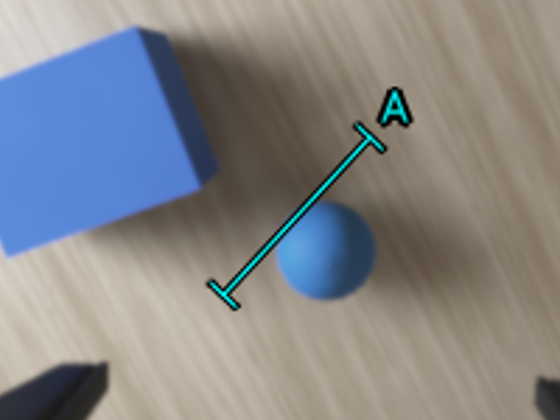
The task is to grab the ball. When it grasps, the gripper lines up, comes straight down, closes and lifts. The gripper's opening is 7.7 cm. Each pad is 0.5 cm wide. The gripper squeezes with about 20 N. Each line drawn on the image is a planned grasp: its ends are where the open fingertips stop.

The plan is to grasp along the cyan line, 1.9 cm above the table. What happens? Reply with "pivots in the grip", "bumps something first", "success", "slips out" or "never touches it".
slips out
